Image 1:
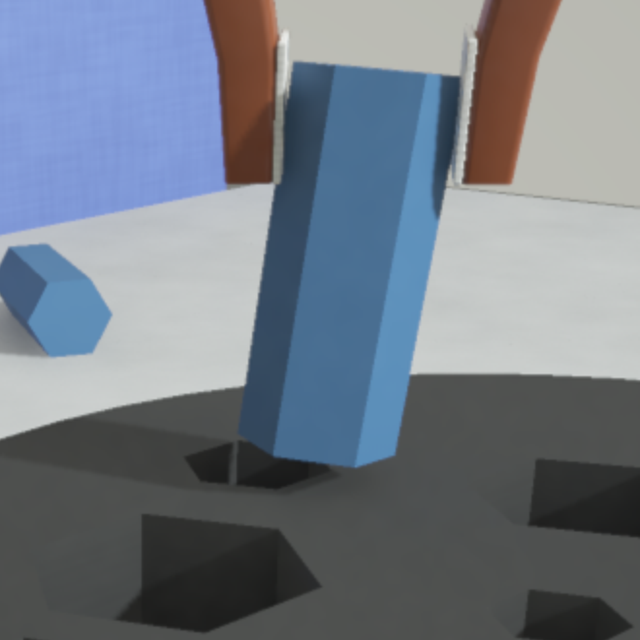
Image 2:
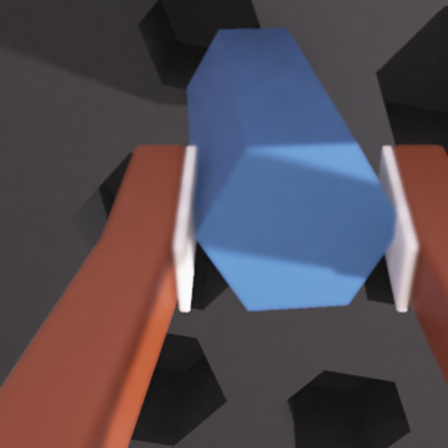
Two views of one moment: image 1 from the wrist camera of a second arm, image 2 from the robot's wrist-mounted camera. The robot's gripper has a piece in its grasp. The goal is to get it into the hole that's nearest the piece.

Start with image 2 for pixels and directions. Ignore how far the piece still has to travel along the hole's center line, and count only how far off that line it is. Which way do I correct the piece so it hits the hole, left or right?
left
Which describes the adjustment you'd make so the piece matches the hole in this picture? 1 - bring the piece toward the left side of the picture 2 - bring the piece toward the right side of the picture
1
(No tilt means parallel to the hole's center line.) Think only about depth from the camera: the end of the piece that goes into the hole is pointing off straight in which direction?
Away from the camera
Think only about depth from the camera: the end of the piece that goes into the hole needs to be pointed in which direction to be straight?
Toward the camera
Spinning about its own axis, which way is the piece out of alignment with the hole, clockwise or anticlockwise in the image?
It's out anticlockwise.
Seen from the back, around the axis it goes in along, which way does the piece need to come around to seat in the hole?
Clockwise
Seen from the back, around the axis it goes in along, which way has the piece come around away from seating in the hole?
Counterclockwise
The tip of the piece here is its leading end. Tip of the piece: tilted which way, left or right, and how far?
6° to the left
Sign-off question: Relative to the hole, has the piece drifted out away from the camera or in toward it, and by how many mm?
Out away from the camera, 8 mm
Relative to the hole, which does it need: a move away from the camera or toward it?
toward
